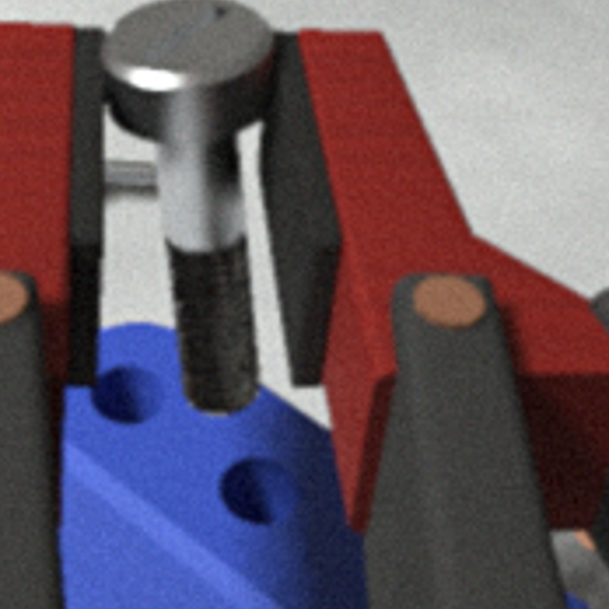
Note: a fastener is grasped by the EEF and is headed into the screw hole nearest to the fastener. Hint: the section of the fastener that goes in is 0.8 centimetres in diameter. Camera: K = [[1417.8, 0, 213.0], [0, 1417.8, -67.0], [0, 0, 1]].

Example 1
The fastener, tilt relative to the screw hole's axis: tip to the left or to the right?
right

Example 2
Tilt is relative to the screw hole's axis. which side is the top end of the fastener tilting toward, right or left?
left

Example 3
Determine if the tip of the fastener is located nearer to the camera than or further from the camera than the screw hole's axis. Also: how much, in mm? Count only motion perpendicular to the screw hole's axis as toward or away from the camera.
nearer, 1.7 mm

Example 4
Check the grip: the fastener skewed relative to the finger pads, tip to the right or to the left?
right

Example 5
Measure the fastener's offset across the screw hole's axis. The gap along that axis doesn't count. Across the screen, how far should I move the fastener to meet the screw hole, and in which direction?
5.2 mm to the right

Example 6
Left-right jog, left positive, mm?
-5.2 mm

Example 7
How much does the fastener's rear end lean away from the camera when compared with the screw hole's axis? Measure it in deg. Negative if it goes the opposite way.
2

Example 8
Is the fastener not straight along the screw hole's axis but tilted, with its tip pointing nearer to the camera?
yes

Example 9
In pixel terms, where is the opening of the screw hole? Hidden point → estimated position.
(258, 490)

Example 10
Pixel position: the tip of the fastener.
(222, 389)

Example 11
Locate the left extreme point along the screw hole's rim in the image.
(218, 483)

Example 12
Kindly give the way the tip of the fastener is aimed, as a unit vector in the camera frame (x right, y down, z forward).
[0.08, 0.90, 0.44]

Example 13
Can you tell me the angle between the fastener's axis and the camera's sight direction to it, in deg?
46 deg

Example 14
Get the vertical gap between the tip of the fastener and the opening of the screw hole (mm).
15.6 mm

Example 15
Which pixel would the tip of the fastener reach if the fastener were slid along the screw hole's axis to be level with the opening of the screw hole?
(208, 495)

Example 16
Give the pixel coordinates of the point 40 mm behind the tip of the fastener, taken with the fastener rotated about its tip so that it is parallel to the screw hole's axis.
(265, 55)
